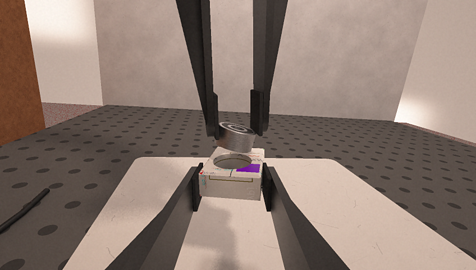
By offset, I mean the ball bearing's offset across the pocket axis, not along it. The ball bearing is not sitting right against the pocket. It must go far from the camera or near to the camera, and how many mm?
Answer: Near to the camera, by 5.6 mm.
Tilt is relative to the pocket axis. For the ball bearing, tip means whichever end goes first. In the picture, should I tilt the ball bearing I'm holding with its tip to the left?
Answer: No
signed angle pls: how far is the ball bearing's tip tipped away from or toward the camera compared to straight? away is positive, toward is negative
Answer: -3°
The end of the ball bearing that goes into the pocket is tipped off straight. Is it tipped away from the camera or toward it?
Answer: toward
